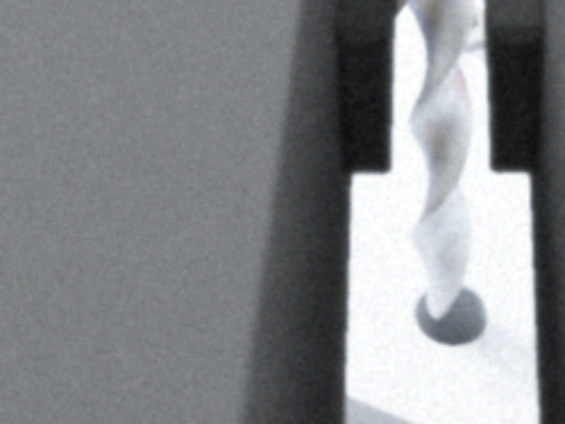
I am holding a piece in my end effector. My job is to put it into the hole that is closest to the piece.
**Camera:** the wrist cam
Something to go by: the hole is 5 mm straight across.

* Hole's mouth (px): (452, 313)
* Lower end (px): (441, 293)
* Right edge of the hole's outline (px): (488, 314)
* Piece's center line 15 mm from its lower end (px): (440, 136)
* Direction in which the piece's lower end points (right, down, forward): [0.00, 0.81, 0.59]
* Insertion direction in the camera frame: [-0.02, 0.78, 0.63]
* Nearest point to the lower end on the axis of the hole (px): (452, 302)
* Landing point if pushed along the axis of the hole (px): (440, 305)
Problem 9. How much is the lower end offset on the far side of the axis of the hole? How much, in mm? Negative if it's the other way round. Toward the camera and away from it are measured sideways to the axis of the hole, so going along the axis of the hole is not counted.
+0.6
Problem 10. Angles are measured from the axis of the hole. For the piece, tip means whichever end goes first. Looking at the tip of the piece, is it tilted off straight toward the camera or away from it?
Toward
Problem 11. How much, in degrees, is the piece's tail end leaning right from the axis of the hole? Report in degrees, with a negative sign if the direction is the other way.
-1
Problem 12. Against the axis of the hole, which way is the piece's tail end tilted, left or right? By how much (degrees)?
1° left
